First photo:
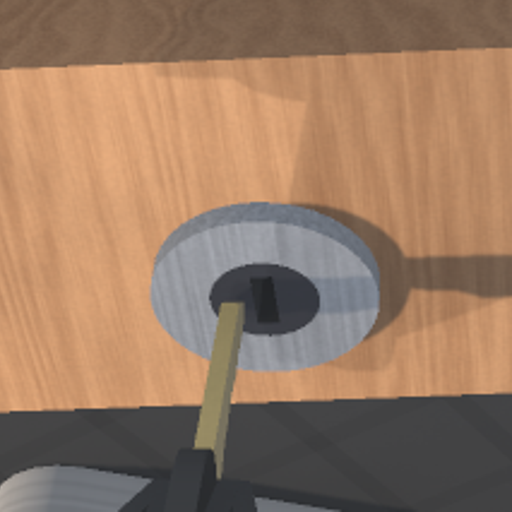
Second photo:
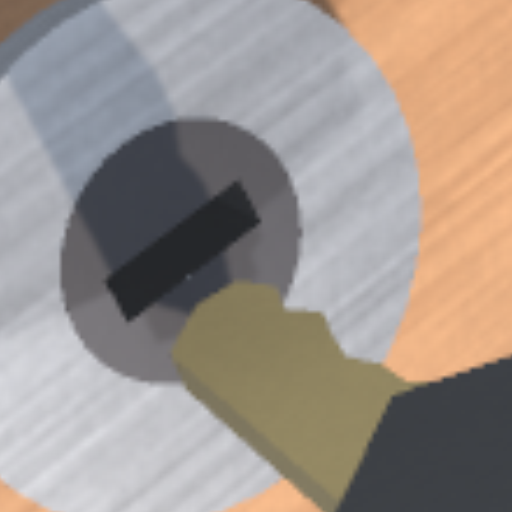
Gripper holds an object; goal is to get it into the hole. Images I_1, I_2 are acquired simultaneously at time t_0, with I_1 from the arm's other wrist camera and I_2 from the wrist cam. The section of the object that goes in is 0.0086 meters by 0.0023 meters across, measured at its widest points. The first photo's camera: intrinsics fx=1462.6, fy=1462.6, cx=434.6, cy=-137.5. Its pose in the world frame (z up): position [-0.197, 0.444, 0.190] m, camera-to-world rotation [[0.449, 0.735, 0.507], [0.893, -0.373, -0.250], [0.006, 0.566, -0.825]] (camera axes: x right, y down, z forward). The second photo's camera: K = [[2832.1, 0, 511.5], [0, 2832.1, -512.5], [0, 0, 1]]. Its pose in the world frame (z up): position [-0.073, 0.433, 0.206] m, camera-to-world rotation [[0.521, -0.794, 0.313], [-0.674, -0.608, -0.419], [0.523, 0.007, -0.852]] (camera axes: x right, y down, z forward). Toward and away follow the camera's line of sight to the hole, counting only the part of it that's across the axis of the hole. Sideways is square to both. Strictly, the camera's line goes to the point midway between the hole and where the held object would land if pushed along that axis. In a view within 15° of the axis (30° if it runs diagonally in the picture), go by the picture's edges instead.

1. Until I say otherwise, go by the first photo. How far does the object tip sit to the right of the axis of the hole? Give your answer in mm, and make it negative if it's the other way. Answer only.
-4

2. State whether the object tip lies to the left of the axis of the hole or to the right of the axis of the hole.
left
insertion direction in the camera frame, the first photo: [-0.01, -0.57, 0.82]
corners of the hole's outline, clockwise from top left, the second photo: [103, 279], [238, 178], [261, 221], [127, 323]
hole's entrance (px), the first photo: [264, 300]
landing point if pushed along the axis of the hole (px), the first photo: [235, 301]
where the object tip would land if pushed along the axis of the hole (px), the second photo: [214, 305]
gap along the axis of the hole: 1 mm
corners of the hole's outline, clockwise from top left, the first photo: [249, 277], [272, 276], [280, 322], [257, 323]
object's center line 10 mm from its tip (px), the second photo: [298, 371]
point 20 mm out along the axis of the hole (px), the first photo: [250, 434]

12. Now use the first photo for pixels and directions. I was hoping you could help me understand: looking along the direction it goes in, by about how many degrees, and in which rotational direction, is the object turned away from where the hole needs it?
4° clockwise

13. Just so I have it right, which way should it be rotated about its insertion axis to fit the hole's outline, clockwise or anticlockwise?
Anticlockwise
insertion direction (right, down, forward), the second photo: [-0.52, -0.01, 0.85]

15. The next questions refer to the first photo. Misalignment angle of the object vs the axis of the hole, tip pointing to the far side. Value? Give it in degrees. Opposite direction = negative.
4

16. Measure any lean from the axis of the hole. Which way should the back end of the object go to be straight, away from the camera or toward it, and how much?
Away from the camera, 4 degrees.
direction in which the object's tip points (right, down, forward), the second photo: [-0.48, -0.06, 0.88]
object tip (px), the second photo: [223, 310]
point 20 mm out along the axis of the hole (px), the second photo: [356, 346]
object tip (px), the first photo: [235, 308]

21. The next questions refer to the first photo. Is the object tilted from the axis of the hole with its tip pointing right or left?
right

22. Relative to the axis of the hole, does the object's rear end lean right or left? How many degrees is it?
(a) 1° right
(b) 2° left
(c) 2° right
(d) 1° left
b
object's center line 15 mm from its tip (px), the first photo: [218, 403]

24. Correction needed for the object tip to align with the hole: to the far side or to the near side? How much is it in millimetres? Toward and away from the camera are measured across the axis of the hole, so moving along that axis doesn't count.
1 mm to the near side
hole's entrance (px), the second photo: [183, 250]

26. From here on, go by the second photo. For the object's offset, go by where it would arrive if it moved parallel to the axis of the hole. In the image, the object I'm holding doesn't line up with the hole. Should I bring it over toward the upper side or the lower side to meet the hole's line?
upper
